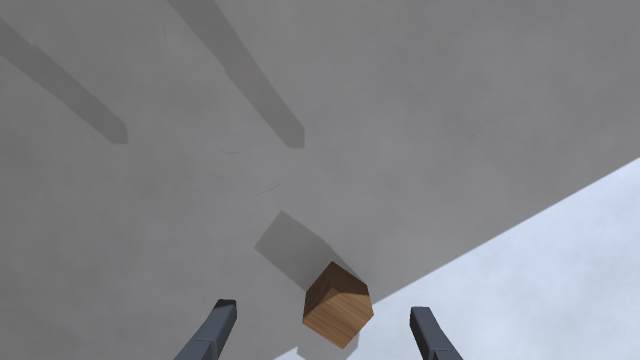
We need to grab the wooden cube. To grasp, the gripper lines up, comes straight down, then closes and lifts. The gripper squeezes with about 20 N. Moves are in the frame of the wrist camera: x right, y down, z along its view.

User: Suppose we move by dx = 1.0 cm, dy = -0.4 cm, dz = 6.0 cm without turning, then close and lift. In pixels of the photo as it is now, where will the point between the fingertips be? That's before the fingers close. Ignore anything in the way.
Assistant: [334, 272]

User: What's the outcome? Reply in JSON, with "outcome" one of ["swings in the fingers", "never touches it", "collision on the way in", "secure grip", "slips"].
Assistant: {"outcome": "slips"}

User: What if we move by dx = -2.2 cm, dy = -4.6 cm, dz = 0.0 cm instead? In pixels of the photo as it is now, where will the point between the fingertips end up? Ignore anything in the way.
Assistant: [285, 234]

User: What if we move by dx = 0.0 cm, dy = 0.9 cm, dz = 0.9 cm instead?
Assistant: [322, 320]

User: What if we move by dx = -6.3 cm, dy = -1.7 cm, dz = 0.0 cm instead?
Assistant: [215, 284]

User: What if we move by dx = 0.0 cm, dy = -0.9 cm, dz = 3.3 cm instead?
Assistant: [322, 276]
